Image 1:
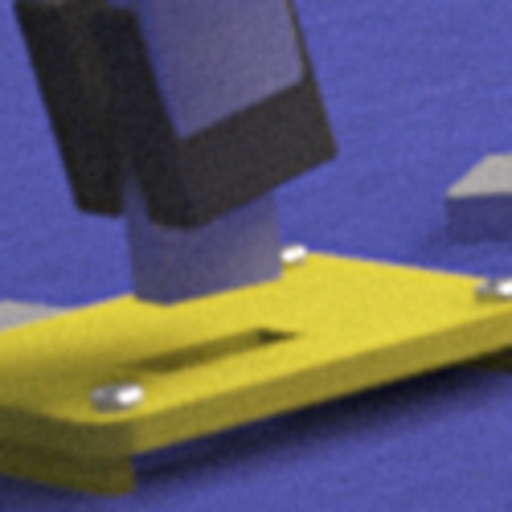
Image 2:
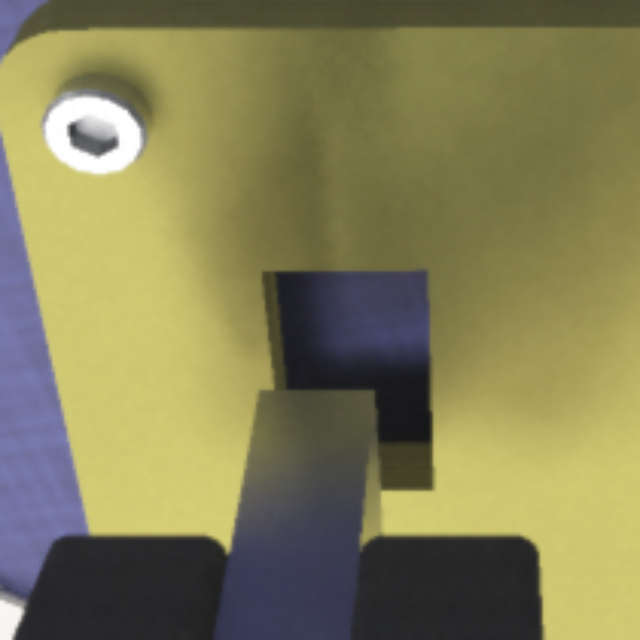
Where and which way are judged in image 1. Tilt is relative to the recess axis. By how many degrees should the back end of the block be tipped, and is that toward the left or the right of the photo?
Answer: 1.6°, toward the left.

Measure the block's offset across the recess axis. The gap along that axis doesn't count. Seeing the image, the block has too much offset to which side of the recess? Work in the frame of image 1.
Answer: The right

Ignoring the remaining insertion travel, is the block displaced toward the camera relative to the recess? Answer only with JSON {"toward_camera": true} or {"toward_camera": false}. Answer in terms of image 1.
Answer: {"toward_camera": true}
